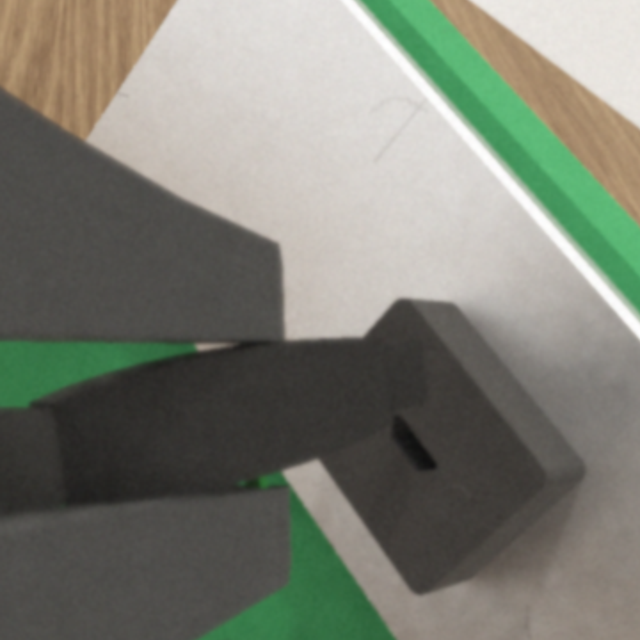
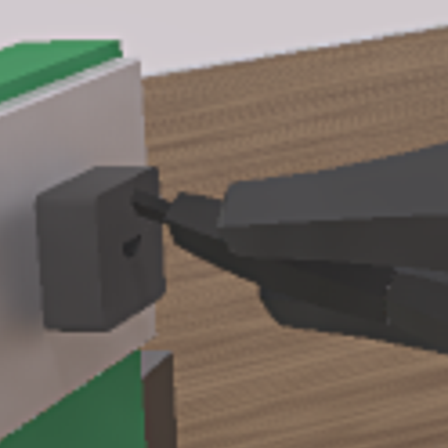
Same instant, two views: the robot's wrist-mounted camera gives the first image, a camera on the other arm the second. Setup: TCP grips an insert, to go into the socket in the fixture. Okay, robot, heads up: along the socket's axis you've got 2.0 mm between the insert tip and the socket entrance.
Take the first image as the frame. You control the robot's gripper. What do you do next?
Tilt the insert's back end 7.8° toward the top of the picture and 16.3° to the near side, pivoting on its leading end. Turn it 40.5° counterclockwise, as seen from its back end. Shift the insert 5.4 mm toward the bottom of the picture and 2.4 mm to the far side. Then push it straight in.
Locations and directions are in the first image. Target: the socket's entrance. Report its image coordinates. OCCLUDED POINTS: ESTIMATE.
(410, 446)
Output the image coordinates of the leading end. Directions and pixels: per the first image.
(420, 370)
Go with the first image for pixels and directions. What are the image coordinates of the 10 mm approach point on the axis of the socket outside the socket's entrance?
(331, 455)
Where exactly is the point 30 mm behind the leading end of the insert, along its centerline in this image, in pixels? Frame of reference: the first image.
(24, 459)
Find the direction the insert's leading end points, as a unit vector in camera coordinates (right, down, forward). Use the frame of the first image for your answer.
[0.78, -0.18, 0.60]
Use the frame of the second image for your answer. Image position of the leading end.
(136, 203)
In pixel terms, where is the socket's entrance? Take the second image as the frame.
(131, 247)
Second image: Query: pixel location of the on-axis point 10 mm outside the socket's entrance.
(222, 249)
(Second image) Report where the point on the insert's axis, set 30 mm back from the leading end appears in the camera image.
(405, 301)
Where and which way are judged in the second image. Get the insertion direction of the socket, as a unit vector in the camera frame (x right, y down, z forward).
[-0.91, -0.07, 0.42]
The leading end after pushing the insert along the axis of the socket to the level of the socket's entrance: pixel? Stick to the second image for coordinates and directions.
(118, 203)
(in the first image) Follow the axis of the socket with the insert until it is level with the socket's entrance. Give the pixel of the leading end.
(434, 369)
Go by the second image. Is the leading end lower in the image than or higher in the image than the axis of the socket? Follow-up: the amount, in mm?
Higher, 4.5 mm
